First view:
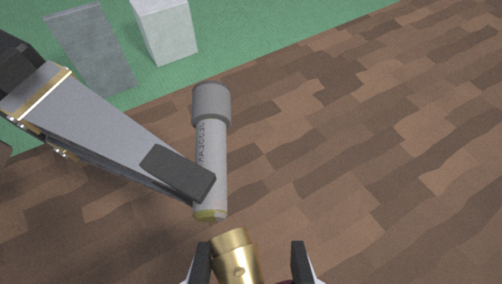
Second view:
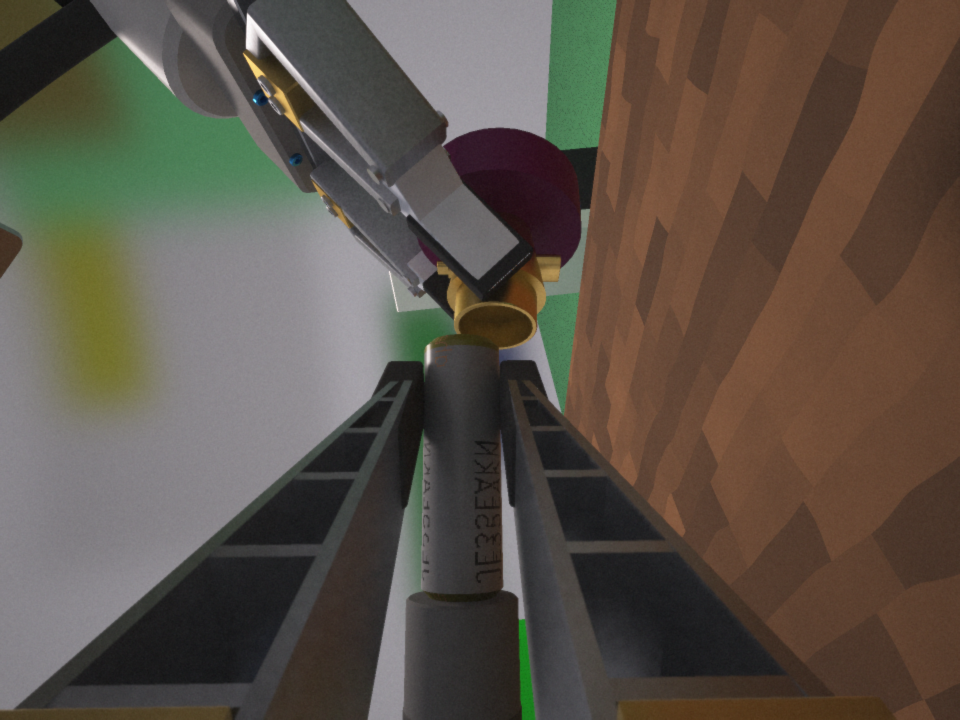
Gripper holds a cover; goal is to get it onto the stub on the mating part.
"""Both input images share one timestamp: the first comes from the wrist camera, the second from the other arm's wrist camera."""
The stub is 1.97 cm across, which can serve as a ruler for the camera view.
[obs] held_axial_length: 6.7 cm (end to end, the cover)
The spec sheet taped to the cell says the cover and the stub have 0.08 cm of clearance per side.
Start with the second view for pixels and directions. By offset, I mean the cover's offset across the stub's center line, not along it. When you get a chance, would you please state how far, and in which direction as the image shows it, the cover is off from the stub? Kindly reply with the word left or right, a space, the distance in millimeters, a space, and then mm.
right 9.3 mm
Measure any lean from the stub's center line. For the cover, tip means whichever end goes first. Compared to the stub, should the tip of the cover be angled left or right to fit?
Right.
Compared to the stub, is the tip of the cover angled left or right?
Left.
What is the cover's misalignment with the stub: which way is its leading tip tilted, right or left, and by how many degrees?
Left, 2.7 degrees
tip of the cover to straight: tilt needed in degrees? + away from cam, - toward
+17.2°
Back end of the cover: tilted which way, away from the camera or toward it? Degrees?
Away from the camera, 17.2°
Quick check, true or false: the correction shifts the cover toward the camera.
True
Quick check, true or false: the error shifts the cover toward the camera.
False
